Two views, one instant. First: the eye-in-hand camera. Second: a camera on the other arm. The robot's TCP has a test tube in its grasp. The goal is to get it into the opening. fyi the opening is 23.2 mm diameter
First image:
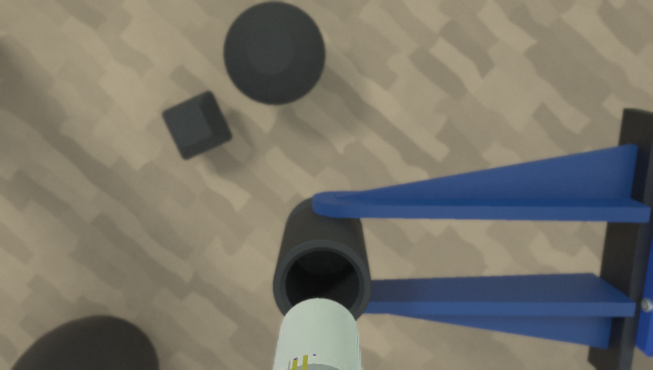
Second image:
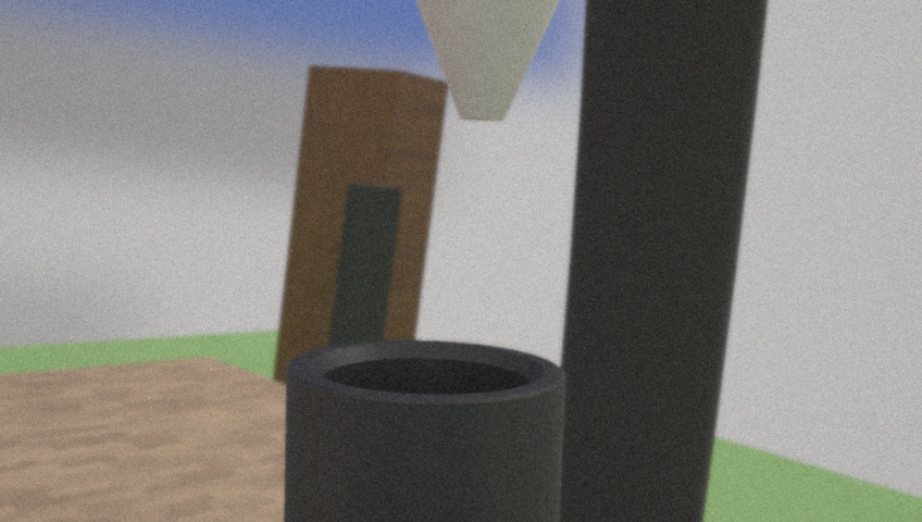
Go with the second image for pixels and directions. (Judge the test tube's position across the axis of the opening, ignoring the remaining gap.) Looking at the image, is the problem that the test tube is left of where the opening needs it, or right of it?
It's right of it.
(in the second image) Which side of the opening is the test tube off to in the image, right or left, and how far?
Right, 5 mm
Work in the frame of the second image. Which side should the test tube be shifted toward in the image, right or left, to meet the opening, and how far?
Left, 5 mm
